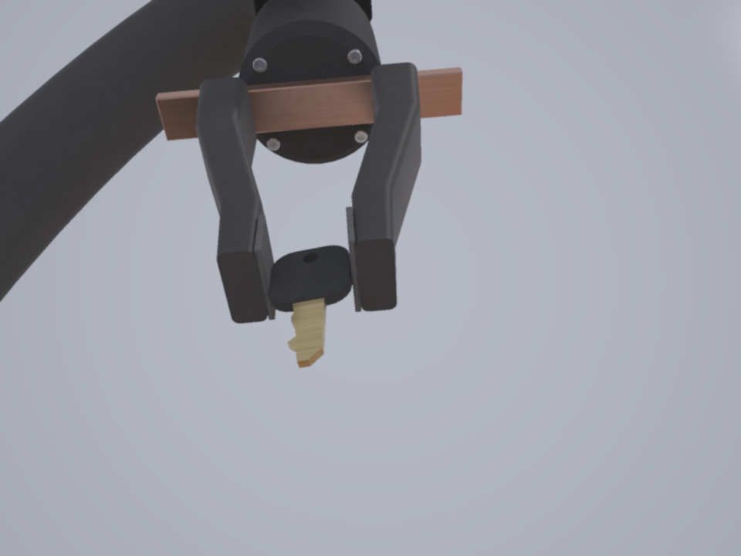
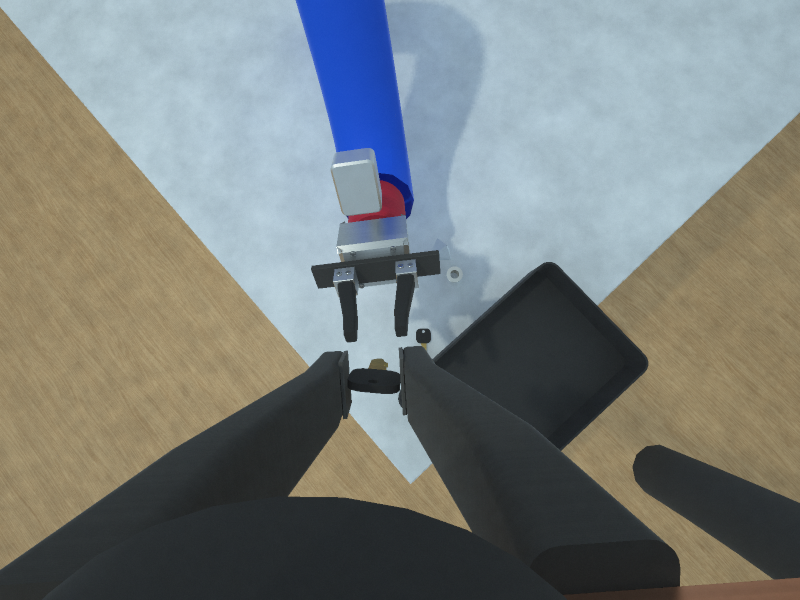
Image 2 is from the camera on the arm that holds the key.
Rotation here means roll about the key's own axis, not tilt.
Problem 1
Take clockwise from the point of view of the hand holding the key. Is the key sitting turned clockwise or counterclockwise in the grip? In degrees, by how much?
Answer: clockwise, 8.3°
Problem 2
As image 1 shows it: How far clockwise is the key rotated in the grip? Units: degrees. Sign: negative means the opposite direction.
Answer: -8.3
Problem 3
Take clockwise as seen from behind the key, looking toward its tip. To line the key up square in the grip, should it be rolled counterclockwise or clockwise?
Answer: counterclockwise
